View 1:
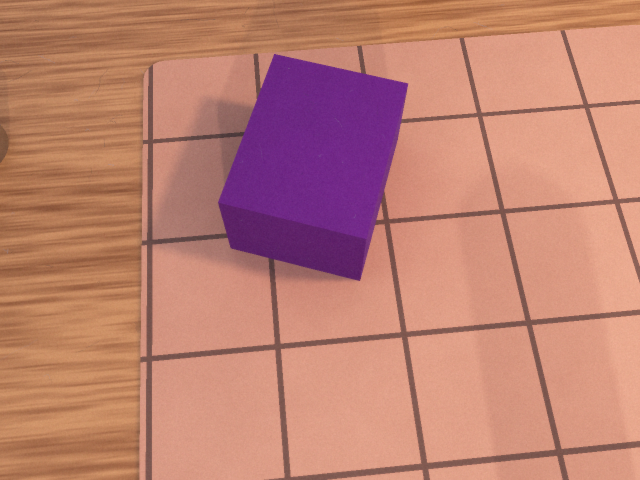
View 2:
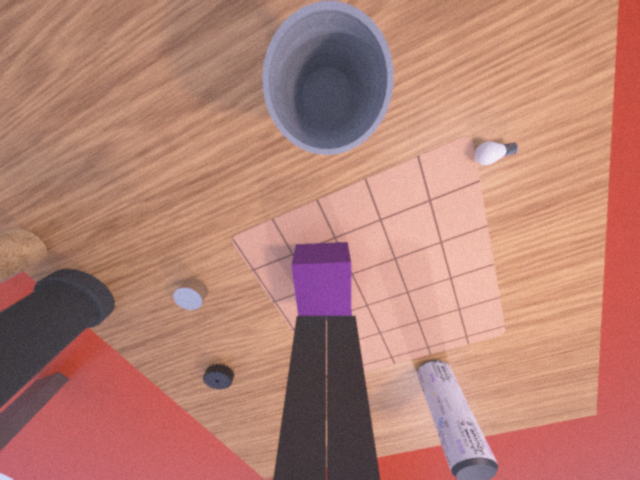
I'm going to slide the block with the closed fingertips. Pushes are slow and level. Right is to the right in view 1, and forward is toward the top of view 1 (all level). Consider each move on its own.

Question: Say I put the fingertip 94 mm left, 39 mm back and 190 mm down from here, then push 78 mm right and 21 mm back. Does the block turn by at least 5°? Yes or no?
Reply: Yes

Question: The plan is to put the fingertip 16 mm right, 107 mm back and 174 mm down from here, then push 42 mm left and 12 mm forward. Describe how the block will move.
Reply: It slides along with almost no turn.

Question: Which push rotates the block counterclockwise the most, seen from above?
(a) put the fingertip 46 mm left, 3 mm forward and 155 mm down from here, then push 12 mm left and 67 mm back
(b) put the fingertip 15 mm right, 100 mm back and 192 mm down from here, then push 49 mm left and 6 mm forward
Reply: (a)

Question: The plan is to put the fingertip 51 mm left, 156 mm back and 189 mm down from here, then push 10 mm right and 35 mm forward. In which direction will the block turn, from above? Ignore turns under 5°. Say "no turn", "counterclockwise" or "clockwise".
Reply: no turn

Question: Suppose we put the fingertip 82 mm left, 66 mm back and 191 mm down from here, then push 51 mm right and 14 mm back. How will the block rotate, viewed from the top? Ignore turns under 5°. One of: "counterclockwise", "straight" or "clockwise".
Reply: clockwise

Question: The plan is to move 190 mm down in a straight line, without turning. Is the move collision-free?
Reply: No.

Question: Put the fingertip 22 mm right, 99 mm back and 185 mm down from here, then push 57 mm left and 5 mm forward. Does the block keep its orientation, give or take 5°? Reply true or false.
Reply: true
